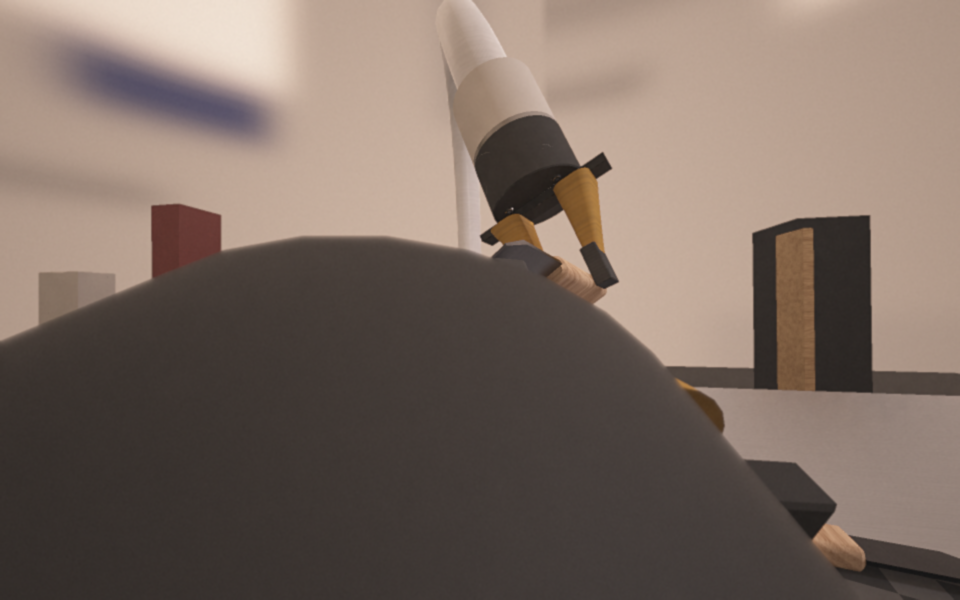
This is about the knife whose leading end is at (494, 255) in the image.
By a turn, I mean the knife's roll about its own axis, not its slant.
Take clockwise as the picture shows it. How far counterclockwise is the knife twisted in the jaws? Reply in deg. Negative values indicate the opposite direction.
13

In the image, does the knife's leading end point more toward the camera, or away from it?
toward

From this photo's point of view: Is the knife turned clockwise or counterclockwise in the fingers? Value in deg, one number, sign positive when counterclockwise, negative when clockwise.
13

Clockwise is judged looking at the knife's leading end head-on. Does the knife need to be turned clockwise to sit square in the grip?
yes

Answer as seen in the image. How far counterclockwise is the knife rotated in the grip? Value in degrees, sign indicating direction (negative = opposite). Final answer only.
13
